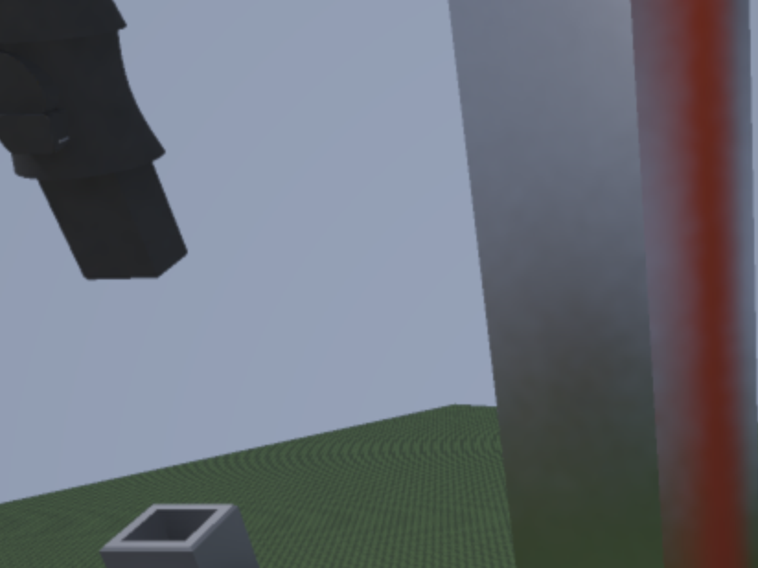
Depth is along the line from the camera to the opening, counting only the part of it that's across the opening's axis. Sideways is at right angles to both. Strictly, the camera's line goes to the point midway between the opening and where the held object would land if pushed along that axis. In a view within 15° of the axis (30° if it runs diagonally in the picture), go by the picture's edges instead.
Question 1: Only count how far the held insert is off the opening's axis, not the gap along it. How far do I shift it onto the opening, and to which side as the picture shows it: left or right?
6 mm to the left
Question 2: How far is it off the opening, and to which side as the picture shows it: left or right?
6 mm to the right
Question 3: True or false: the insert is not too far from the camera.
False
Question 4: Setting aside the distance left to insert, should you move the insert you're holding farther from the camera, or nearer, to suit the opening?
Nearer
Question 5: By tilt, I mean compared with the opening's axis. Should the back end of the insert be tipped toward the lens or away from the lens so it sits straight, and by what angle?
Away from the lens, 5°
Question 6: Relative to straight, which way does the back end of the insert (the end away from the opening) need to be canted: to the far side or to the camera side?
Far side
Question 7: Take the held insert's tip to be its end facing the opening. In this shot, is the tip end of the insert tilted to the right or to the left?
It's tilted to the right.
